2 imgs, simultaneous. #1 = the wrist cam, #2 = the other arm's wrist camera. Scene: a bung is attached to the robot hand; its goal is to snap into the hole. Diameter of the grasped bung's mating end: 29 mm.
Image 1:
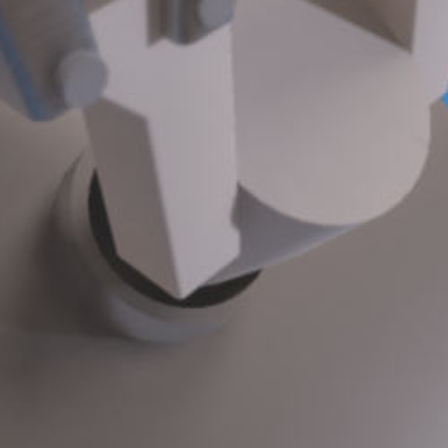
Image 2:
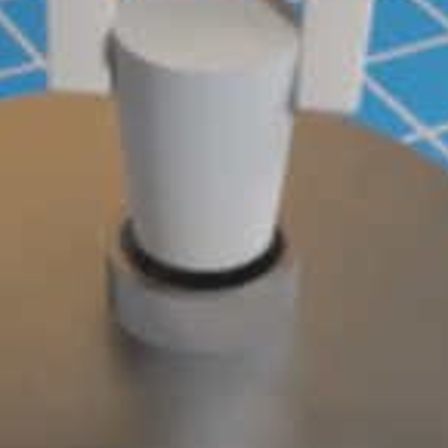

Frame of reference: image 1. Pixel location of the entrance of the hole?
(184,210)

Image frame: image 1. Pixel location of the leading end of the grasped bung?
(190,204)

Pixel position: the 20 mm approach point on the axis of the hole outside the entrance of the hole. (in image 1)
(237,165)

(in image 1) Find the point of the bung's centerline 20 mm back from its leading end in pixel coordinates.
(244,159)

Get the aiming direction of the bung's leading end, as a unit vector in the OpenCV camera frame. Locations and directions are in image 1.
[-0.43, 0.33, 0.84]

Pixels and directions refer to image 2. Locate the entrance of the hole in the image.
(202,240)

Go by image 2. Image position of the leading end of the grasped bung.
(203,227)

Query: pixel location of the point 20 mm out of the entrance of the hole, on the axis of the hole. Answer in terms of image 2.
(205,146)

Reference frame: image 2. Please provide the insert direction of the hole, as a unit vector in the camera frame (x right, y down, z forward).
[-0.06, 0.71, 0.70]

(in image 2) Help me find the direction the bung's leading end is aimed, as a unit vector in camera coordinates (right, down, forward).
[-0.05, 0.71, 0.70]

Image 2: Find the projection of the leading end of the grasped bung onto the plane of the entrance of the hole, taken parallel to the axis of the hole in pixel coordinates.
(202,239)

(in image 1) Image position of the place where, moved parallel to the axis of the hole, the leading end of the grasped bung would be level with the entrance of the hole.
(184,209)
